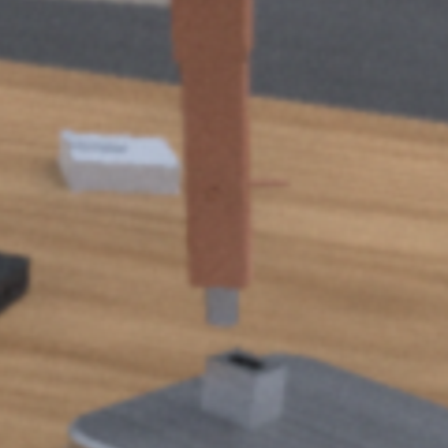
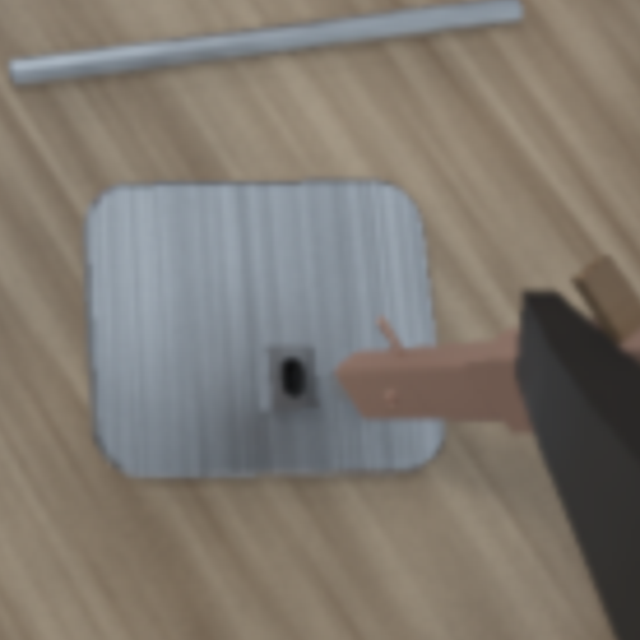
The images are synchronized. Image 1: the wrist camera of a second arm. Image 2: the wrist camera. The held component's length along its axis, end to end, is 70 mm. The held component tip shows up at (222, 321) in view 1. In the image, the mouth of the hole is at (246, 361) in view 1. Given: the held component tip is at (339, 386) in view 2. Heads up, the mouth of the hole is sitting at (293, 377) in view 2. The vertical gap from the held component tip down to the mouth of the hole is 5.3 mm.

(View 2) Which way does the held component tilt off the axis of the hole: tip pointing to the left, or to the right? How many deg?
12 degrees left
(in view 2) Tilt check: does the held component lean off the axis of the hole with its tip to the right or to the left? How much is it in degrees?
12 degrees left
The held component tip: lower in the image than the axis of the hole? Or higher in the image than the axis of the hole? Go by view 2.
Lower
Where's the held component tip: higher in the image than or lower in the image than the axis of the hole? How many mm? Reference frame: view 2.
1.1 mm lower
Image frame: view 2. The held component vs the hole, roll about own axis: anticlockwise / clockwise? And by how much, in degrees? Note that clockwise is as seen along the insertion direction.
Can't tell exactly from this view: probably between 22 degrees anticlockwise and 56 degrees anticlockwise. A closer look or another angle would help.
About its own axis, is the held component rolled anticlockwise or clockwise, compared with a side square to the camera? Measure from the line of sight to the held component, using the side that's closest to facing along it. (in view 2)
Anticlockwise
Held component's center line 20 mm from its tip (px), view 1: (217, 156)
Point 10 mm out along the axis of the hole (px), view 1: (256, 278)
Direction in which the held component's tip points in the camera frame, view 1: [0.03, 0.86, 0.50]
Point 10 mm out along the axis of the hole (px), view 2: (315, 375)
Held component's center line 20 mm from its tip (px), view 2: (437, 382)
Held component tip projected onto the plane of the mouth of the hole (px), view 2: (326, 386)
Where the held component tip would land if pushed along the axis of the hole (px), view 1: (217, 365)
